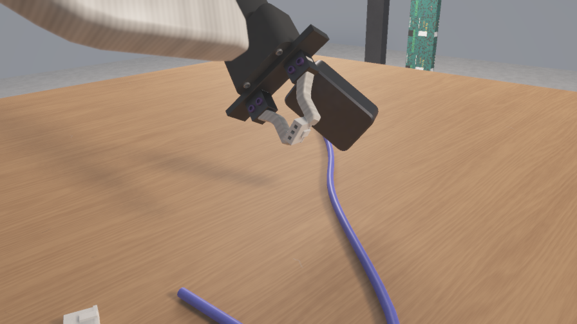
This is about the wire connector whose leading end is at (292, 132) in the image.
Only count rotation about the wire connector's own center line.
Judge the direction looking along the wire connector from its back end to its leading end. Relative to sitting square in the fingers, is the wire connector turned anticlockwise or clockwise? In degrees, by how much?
clockwise, 18°
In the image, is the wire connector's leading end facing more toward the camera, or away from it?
toward
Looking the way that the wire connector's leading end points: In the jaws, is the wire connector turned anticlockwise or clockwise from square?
clockwise
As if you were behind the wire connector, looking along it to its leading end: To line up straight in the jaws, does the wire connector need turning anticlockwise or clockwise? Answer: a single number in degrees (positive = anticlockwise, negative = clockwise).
18
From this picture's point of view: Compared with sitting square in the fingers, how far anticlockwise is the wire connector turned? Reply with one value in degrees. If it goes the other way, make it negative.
18
